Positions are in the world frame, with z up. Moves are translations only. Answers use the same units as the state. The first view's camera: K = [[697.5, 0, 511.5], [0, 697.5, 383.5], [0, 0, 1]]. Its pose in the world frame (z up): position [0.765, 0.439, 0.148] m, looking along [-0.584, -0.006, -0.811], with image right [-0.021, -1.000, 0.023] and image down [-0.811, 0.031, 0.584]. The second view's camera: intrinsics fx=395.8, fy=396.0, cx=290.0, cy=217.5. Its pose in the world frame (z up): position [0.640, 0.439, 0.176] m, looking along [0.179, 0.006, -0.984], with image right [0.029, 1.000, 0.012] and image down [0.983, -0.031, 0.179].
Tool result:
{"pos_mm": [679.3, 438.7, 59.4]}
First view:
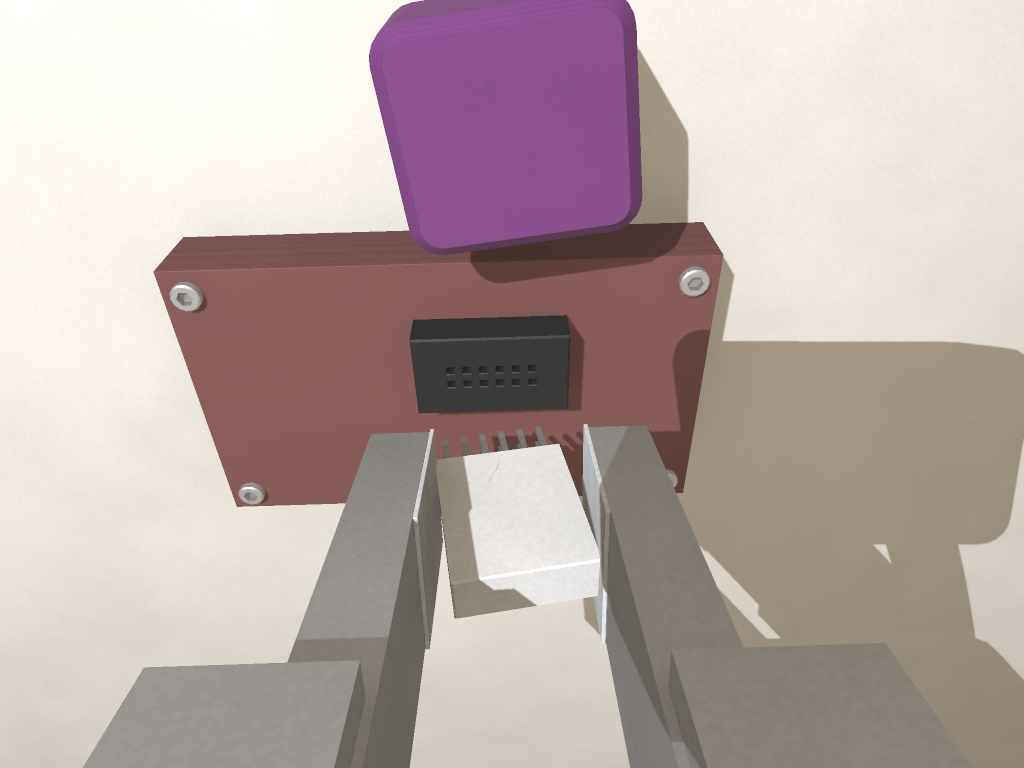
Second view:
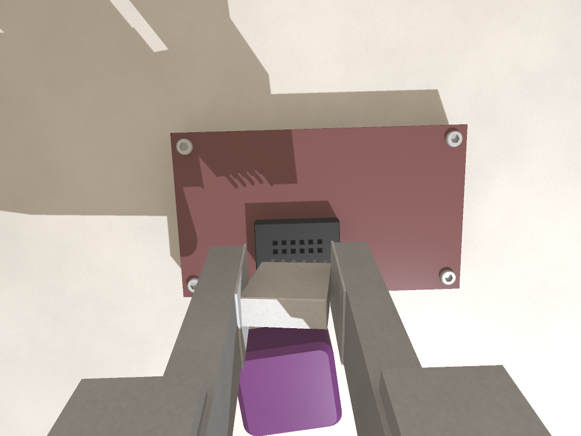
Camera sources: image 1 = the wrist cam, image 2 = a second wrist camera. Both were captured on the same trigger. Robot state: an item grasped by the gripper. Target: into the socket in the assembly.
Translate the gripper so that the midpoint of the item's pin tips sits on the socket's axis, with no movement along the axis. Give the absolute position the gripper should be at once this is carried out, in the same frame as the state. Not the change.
[678.4, 438.7, 59.4]
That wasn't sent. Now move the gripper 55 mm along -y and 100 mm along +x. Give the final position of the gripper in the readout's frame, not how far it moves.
[779.3, 383.7, 59.4]
